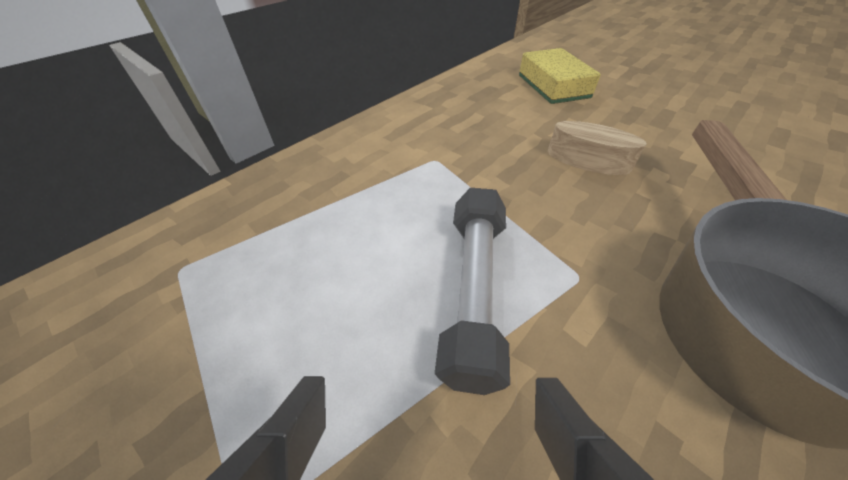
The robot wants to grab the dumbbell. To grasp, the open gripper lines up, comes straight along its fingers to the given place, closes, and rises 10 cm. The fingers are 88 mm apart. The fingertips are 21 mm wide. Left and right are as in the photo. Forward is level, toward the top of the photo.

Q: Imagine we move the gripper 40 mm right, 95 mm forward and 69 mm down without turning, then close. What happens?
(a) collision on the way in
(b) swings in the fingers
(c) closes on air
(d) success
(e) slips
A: d

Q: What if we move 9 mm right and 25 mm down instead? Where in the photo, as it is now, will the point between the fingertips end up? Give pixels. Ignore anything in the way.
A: (449, 418)

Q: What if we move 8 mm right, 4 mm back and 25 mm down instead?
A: (446, 428)
